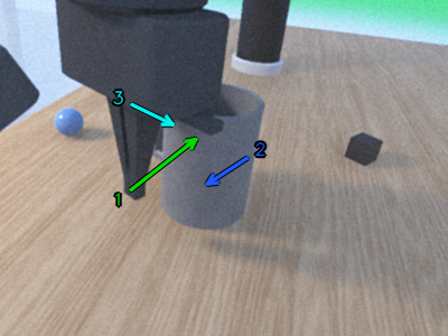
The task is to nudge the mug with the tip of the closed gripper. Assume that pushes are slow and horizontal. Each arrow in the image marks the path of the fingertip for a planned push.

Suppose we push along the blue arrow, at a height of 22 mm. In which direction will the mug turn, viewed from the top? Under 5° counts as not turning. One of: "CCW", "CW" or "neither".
CW
